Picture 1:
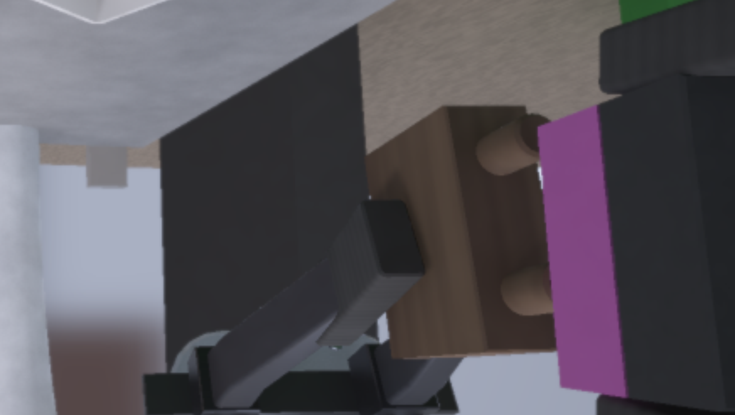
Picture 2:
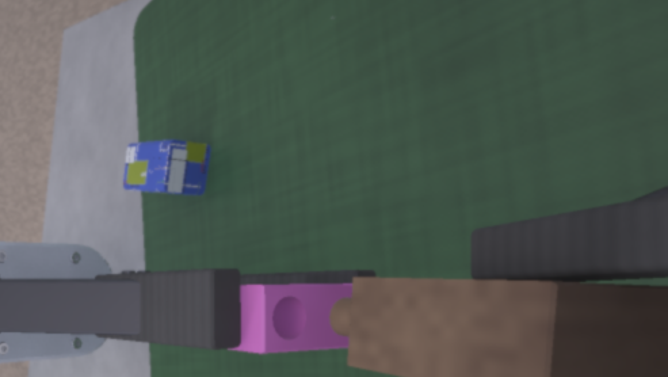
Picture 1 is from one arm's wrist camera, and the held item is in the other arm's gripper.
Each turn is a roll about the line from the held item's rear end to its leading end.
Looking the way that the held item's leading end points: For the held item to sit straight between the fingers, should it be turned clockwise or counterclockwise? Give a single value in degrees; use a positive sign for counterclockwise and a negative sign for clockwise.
0
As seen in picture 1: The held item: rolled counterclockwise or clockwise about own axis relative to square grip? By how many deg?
0°
